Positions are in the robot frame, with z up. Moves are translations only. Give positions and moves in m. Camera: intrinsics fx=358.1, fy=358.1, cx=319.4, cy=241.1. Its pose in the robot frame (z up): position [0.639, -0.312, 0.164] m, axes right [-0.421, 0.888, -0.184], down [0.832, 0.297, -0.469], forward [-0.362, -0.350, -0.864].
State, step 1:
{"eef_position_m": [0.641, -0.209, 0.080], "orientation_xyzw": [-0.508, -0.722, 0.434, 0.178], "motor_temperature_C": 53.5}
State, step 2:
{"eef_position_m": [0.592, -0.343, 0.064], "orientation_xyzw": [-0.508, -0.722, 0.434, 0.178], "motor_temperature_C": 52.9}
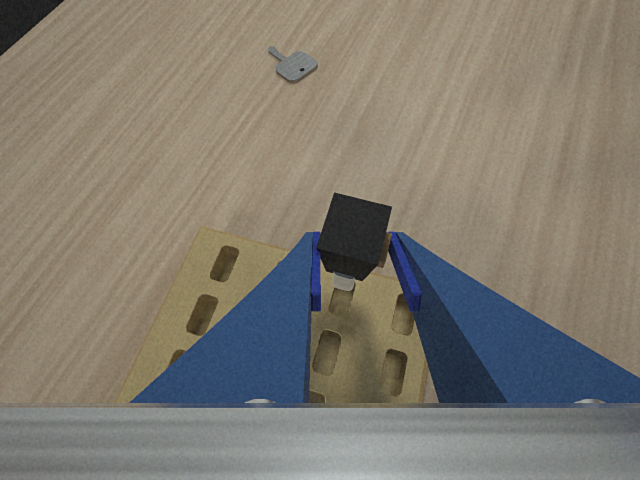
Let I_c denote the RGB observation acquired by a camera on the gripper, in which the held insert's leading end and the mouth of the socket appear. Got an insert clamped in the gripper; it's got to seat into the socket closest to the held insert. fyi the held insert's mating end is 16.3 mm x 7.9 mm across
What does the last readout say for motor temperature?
52.9 C

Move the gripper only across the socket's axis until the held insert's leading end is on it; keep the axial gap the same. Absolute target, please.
[0.595, -0.342, 0.064]

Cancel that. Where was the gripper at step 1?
[0.641, -0.209, 0.080]
